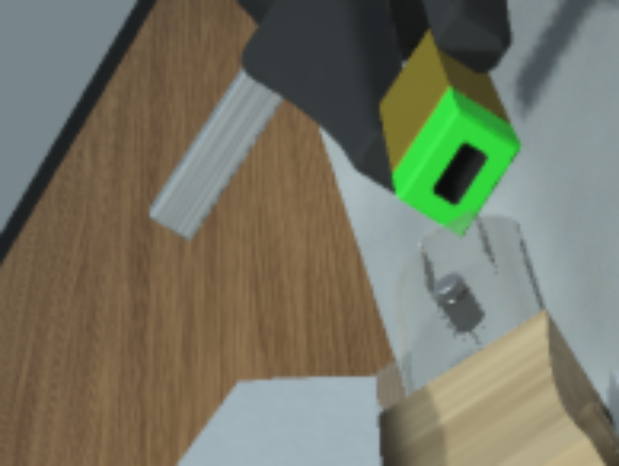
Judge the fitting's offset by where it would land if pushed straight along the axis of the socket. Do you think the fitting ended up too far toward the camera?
Yes
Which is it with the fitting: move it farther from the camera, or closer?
Move it farther from the camera, 3.1 mm.
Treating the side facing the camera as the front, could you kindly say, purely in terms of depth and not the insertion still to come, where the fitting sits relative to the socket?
In front of it
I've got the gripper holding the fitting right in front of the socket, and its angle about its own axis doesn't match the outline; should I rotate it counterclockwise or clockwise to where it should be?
Rotate it 25.6° counterclockwise.
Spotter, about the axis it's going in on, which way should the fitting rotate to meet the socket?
Counterclockwise
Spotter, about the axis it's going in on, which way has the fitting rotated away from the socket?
Clockwise
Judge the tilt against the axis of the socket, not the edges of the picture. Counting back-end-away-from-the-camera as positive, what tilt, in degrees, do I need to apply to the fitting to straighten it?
1.5 degrees
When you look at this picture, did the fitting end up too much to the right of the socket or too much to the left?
left
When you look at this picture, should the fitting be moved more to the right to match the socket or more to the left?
right
